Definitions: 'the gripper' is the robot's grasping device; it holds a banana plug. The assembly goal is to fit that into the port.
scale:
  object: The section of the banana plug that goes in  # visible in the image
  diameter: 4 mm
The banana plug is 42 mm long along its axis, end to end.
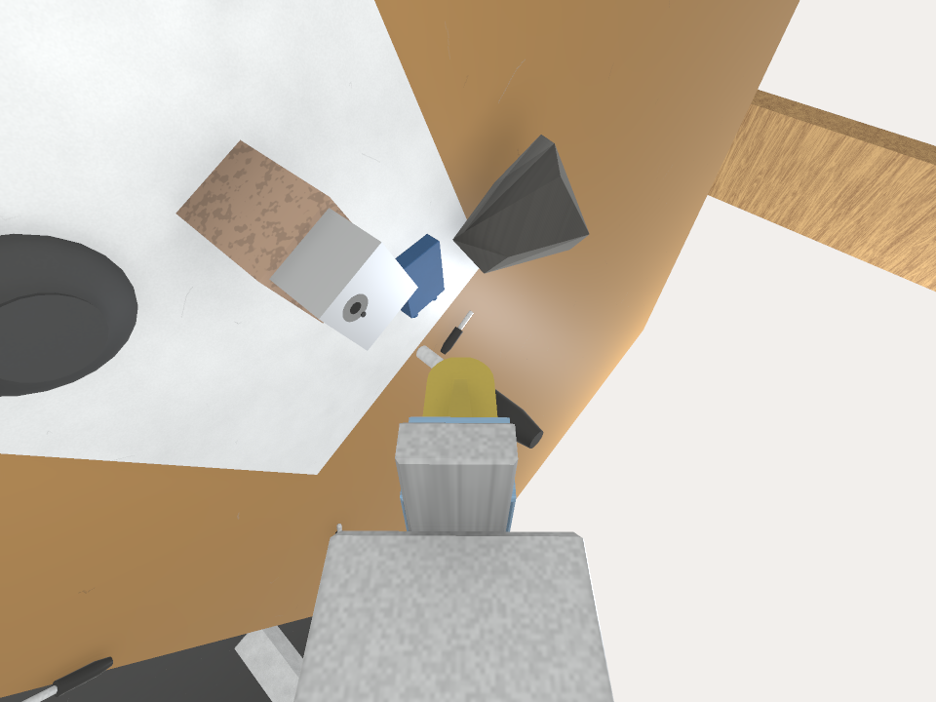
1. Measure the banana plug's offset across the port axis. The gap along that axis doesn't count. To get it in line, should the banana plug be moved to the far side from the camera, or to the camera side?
To the camera side, 1.1 mm.
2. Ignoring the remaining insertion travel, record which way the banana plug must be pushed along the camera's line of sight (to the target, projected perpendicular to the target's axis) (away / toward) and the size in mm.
Toward, 1.1 mm
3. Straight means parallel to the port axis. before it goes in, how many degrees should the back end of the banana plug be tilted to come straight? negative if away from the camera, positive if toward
-8°
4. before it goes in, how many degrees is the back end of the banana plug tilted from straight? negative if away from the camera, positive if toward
+8°
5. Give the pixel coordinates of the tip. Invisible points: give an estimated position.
(420, 350)
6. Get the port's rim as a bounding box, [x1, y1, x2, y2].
[349, 301, 361, 314]
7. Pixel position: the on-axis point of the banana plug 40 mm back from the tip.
(528, 434)
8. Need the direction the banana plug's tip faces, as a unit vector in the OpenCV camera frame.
[-0.71, -0.50, 0.50]
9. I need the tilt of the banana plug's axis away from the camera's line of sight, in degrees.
55 degrees
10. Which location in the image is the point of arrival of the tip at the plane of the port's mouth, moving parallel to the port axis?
(360, 305)
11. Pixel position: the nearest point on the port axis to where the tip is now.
(415, 353)
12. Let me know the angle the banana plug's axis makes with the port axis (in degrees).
8 degrees
